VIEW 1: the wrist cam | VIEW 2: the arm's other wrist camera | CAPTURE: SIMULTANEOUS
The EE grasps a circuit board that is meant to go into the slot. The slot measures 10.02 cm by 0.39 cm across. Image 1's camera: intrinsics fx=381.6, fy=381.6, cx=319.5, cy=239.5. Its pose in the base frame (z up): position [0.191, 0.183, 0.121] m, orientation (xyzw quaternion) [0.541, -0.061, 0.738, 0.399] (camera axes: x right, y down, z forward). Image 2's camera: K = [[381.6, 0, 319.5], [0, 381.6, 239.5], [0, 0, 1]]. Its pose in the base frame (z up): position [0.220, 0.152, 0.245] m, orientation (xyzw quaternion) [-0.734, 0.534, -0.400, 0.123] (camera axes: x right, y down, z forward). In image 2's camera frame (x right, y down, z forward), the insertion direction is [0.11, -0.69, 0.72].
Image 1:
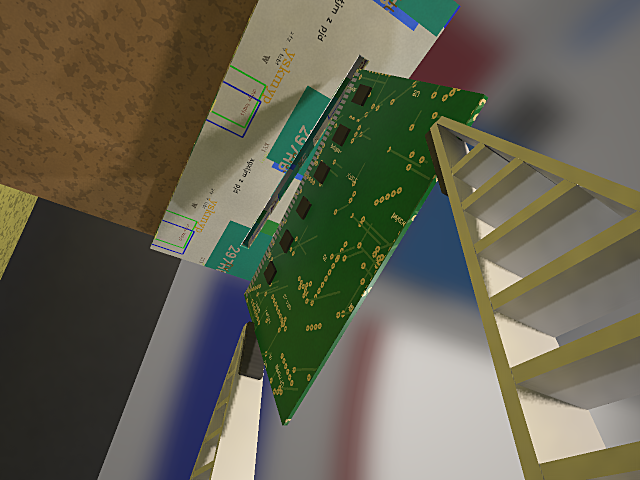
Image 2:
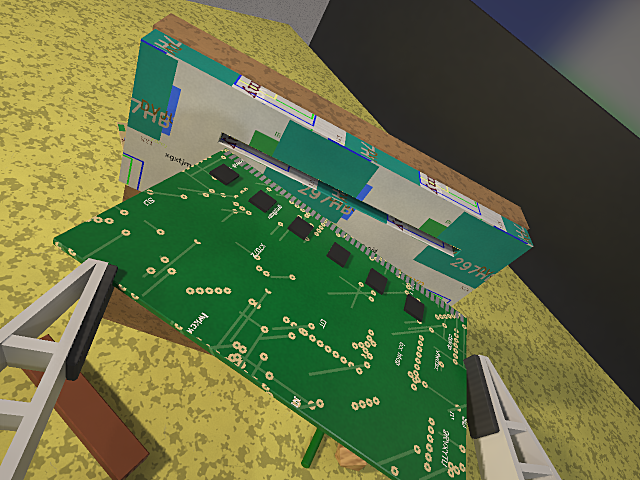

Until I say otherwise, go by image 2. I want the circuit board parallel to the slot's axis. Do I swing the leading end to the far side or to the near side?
near side

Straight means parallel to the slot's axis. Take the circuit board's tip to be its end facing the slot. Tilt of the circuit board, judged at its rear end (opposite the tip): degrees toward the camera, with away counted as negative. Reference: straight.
13.3°

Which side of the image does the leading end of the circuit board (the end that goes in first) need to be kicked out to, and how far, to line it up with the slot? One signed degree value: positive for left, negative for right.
12.8°

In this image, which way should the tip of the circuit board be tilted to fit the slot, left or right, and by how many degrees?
Left, 12.8 degrees

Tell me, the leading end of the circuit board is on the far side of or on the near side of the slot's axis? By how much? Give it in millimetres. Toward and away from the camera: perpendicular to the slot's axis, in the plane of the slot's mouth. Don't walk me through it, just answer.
0.1 mm to the near side

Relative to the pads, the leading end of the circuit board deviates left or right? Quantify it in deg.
25.8 degrees right
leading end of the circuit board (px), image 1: [296, 192]
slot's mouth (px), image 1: [294, 168]
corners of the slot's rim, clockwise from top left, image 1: [358, 56], [367, 62], [248, 247], [241, 245]
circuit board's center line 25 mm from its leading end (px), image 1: [318, 219]
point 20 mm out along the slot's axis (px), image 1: [296, 195]
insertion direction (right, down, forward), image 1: [-0.10, -0.65, 0.75]
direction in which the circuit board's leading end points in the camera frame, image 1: [-0.33, -0.46, 0.83]
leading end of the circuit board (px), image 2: [345, 234]
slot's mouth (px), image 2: [349, 200]
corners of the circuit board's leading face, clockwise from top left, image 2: [232, 152], [460, 312], [457, 315], [230, 156]
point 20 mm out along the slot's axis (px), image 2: [345, 237]
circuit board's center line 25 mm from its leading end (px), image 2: [322, 275]
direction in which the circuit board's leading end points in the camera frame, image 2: [0.32, -0.47, 0.82]
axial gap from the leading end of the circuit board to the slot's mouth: 18.6 mm
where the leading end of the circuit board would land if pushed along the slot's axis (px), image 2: [348, 200]
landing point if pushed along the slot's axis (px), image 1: [294, 167]
